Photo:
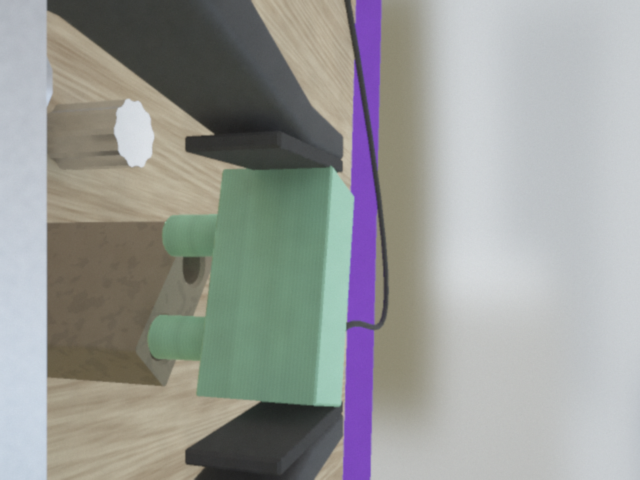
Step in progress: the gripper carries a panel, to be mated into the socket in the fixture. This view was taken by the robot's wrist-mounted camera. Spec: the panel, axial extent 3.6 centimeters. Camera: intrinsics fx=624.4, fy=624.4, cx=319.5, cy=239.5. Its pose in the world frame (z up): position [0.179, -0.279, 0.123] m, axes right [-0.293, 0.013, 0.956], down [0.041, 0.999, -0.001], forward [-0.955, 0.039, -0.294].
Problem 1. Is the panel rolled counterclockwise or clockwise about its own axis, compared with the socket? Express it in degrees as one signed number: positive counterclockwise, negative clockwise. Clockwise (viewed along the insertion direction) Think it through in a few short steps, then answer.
Across its leading end, its midline runs from (154, 357) to (174, 216)
Matched to the socket, that would run from (137, 346) to (188, 232)
So it's rolled about 26° counterclockwise
So: 26
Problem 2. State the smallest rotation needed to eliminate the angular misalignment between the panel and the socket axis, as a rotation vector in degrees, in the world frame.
[0, 0, 0]
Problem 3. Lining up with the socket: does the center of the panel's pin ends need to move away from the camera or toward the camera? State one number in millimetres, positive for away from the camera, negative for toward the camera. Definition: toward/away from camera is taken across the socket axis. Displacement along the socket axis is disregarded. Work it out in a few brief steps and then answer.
Leading end at (164, 285), socket at (179, 300)
Gap along the axis ≈ 4.7 mm
Pushed straight in, it lands at (144, 284)
Its miss has a component of 35.6 px toward the camera
Scale that way ≈ 2.47 px/mm
Offset = 35.6 / 2.47 = 14.4 mm
So: 14.4
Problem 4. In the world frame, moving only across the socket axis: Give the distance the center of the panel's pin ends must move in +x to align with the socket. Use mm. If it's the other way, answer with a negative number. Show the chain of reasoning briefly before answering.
Move down in the image ≈ 3.1 mm, along [0.14, 0.99, 0.00]
Move away from the camera ≈ 14.4 mm, along [-0.99, 0.14, 0.00]
x: 3.1 × 0.14 + 14.4 × -0.99 = -13.8 mm
So: -13.8
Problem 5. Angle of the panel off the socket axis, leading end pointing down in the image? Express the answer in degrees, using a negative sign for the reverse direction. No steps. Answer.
0
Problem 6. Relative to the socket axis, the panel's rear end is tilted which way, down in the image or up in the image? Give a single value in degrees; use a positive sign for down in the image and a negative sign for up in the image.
0
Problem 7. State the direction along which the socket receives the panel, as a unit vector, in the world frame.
[0.00, 0.00, -1.00]
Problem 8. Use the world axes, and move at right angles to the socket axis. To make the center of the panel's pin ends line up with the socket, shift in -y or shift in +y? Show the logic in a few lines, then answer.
Move down in the image ≈ 3.1 mm, along [0.14, 0.99, 0.00]
Move away from the camera ≈ 14.4 mm, along [-0.99, 0.14, 0.00]
y: 3.1 × 0.99 + 14.4 × 0.14 = 5.1 mm
So: +y
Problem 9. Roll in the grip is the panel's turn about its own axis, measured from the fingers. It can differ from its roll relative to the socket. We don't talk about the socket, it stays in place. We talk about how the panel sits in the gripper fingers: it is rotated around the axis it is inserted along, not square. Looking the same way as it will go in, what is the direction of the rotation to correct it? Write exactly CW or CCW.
CCW
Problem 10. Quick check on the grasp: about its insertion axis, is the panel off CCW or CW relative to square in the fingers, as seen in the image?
CW
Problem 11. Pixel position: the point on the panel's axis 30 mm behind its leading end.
(305, 287)
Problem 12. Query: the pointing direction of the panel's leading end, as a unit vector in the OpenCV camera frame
[-0.96, 0.00, 0.29]
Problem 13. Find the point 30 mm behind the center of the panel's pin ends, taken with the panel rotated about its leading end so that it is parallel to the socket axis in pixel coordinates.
(305, 288)
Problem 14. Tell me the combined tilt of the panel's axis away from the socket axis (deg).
0°
